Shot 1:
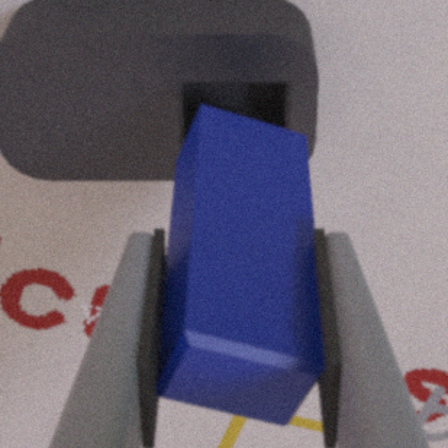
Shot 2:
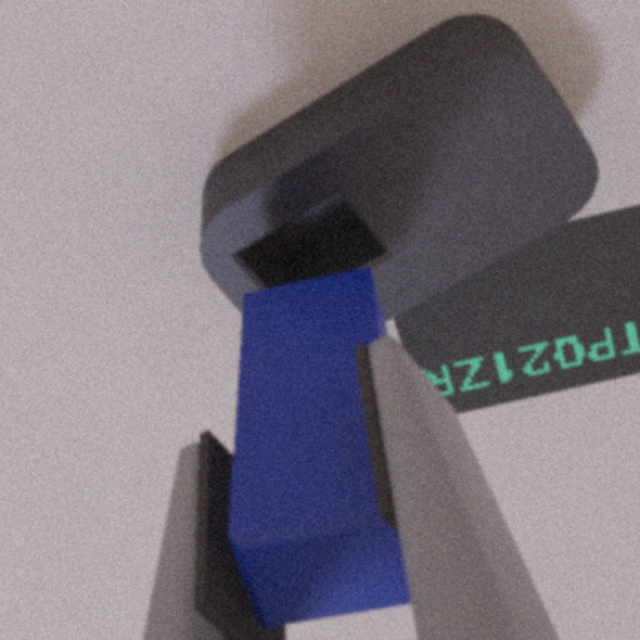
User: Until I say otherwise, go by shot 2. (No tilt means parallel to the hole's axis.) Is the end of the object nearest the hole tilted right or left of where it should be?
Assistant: right

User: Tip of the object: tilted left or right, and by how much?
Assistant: Right by 2°

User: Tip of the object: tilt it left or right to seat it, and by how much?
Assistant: Left by 2°

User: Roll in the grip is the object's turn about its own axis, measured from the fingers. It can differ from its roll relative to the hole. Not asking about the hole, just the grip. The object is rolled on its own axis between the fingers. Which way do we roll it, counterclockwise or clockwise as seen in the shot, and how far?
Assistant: Counterclockwise, 20°

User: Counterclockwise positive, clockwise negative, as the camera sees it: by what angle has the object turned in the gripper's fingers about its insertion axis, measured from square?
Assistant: -20°

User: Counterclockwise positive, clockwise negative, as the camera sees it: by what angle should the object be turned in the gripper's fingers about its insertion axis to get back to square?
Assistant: 20°

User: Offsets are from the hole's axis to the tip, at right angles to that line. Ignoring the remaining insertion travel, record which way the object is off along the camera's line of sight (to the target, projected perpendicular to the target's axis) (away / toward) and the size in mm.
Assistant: Away, 2 mm

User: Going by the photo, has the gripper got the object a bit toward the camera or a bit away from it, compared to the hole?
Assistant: A bit away from the camera, 2 mm.

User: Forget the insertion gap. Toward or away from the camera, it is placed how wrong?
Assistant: Too far away from the camera

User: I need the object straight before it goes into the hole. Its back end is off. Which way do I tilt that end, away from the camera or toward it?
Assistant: Away from the camera.

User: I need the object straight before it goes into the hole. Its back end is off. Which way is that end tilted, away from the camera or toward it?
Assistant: Toward the camera.

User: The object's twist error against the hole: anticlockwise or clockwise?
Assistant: The twist error is clockwise.

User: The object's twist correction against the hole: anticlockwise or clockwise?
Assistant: The twist correction is anticlockwise.
